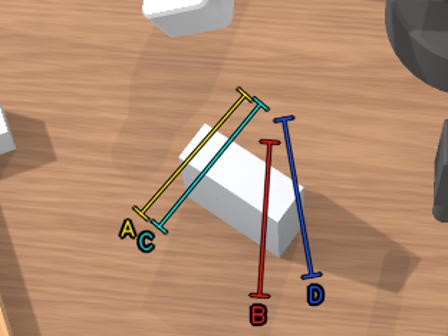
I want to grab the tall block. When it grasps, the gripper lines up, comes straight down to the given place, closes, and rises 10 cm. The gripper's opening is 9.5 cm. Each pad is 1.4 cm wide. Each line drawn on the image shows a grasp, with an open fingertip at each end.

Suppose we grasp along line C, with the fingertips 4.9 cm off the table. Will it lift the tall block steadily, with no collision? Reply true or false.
true
